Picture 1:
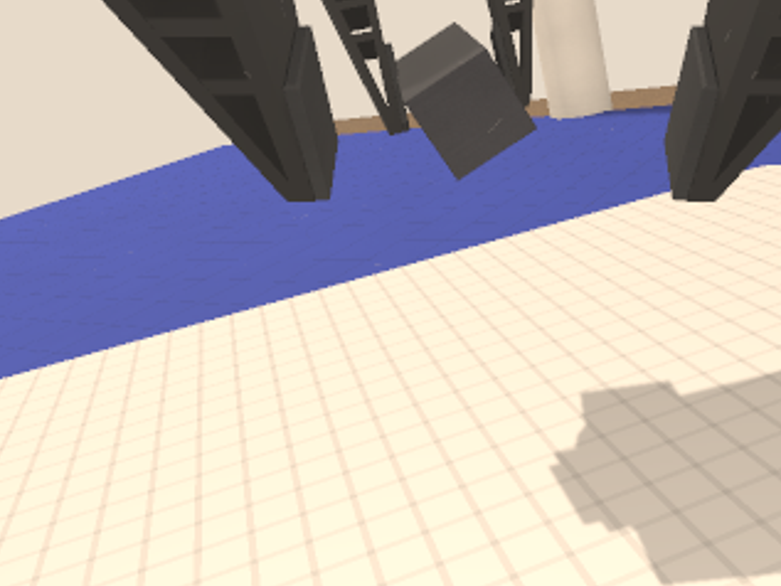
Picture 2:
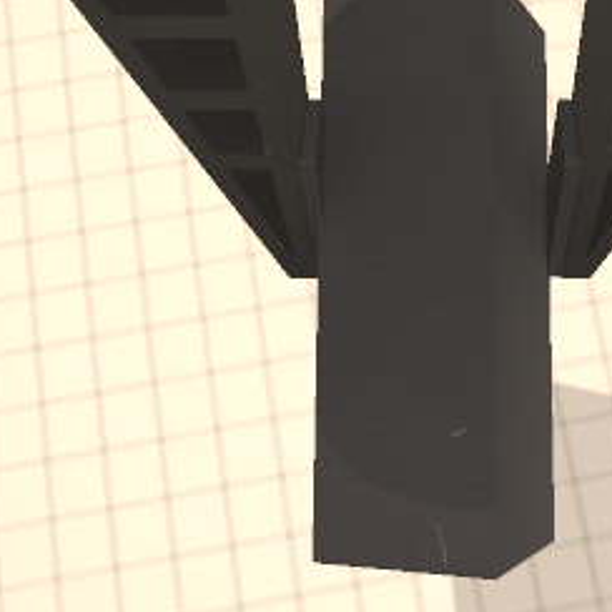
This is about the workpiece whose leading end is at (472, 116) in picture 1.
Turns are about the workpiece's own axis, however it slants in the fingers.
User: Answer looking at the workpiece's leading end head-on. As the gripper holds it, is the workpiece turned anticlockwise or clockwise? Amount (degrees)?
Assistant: 22° anticlockwise
